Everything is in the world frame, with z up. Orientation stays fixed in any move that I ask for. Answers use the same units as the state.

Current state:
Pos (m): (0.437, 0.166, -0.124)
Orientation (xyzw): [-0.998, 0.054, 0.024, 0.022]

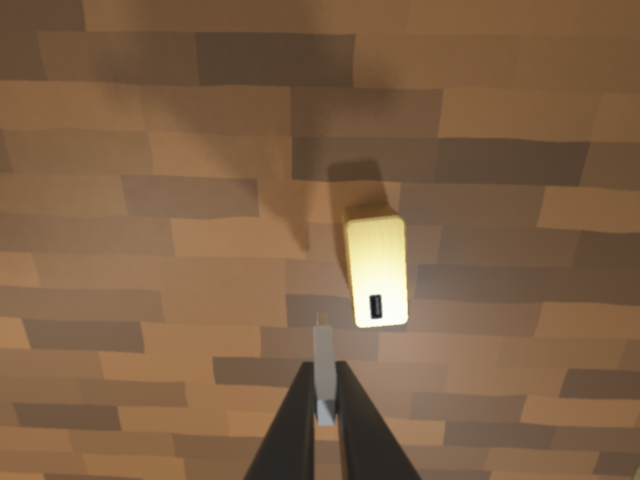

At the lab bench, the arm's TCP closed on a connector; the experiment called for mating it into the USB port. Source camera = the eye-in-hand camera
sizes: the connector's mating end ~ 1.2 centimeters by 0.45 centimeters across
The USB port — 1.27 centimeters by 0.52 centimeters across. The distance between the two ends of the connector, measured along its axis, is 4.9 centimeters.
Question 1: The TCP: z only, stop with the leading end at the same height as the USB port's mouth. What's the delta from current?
(0.000, 0.000, -0.006)
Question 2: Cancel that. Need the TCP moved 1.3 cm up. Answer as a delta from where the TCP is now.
(0.000, 0.000, 0.013)
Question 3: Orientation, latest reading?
[-0.998, 0.054, 0.024, 0.022]
